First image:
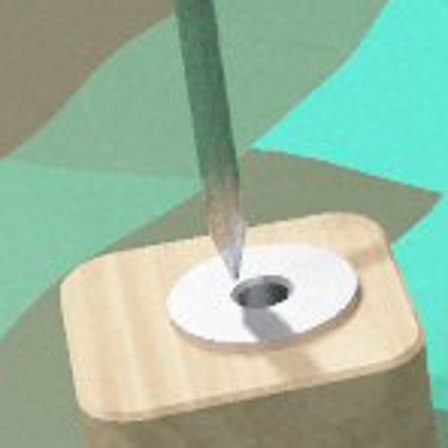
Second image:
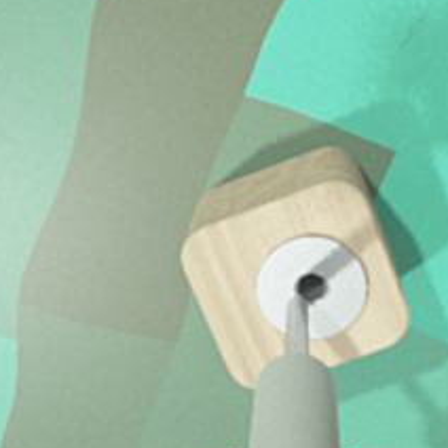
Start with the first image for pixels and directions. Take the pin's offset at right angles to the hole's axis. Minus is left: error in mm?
-2.7 mm

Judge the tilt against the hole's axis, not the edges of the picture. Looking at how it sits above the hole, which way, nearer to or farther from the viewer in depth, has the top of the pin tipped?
Away from the viewer

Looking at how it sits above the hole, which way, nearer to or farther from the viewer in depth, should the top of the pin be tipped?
Toward the viewer

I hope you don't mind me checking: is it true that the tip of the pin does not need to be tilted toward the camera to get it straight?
Yes
